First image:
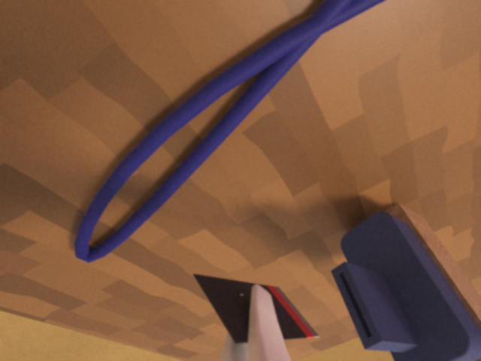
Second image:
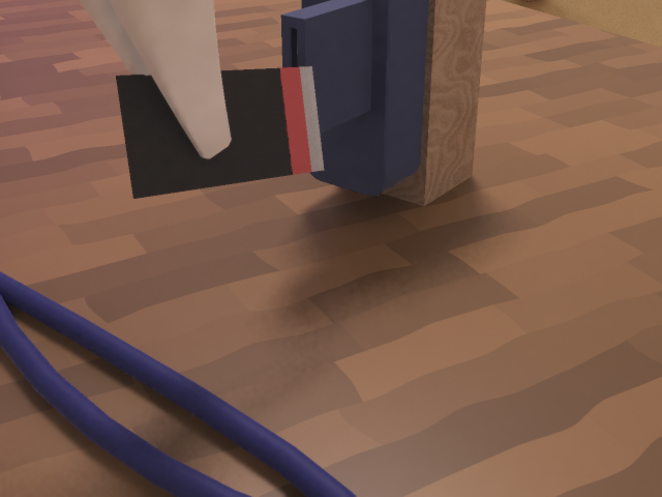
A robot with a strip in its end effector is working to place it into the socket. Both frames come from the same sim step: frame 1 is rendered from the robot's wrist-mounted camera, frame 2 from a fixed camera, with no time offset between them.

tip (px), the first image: [297, 310]
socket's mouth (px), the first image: [353, 302]
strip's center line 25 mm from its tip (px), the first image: [264, 308]
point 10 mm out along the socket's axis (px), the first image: [338, 299]
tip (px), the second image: [317, 118]
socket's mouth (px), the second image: [294, 78]
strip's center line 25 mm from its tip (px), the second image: [234, 127]
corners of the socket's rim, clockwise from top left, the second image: [290, 28], [295, 29], [297, 126], [292, 125]
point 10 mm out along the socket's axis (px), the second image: [268, 88]
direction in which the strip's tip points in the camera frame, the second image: [0.74, -0.17, 0.66]
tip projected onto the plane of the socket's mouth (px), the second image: [348, 104]
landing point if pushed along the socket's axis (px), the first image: [317, 313]
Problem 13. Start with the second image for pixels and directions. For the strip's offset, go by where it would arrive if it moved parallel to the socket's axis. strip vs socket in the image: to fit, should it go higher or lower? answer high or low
high
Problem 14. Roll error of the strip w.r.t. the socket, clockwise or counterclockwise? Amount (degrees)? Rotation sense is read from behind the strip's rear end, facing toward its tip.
19 degrees counterclockwise
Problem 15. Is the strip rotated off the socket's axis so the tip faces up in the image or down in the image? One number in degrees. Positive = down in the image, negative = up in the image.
13
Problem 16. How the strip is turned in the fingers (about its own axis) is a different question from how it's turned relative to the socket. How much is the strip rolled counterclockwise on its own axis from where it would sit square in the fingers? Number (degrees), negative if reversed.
19
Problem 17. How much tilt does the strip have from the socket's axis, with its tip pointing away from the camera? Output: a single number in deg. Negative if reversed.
-5
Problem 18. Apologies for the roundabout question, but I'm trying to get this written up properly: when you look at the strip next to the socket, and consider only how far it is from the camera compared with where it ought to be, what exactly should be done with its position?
Move it farther from the camera
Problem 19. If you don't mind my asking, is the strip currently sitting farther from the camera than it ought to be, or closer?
closer
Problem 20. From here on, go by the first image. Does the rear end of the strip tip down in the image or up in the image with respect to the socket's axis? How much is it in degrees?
2 degrees down
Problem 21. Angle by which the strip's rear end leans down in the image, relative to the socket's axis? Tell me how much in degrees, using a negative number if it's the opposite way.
2
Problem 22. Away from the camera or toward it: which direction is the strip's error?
Away from the camera.
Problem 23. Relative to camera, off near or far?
Far
